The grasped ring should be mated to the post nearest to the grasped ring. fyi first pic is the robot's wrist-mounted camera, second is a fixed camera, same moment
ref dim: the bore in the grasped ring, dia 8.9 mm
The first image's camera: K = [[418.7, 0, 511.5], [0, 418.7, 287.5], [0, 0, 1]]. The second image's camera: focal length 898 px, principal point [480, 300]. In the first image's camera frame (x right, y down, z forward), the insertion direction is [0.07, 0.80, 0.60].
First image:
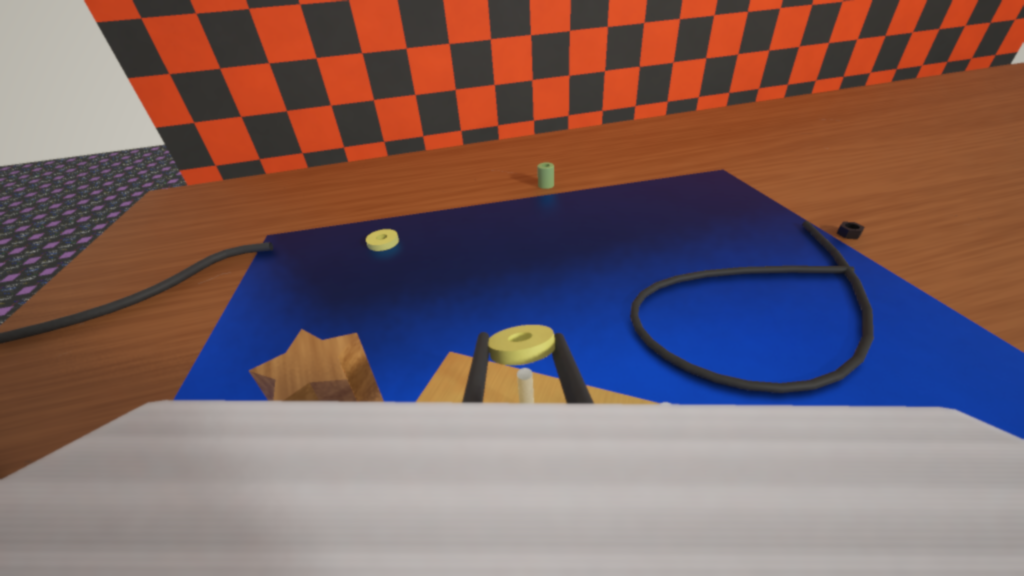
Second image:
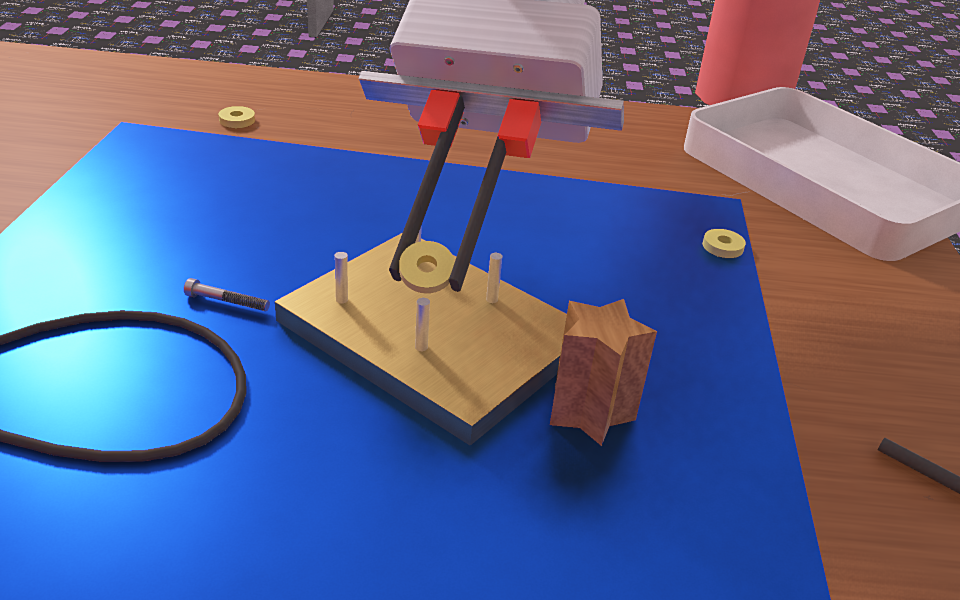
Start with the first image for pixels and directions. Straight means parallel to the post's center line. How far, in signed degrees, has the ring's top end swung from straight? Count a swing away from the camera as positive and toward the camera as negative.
+23°
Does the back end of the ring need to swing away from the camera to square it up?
No
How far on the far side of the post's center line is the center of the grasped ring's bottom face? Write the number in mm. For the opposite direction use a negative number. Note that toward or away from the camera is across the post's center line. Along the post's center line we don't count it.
-2.6
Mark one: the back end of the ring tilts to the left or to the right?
left
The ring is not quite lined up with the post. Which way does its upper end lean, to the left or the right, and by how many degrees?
To the left, 5°
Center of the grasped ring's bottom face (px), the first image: [522, 350]
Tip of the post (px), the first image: [524, 373]
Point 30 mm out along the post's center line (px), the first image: [520, 315]
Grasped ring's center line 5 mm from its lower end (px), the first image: [520, 338]
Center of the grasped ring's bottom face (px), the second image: [426, 270]
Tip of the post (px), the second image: [423, 301]
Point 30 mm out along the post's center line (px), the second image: [425, 245]
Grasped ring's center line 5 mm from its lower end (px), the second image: [426, 264]
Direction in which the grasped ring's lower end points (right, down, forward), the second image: [-0.05, 0.51, 0.86]
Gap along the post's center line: 15.3 mm
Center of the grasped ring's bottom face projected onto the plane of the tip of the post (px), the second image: [425, 298]
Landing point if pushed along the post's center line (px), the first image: [524, 379]
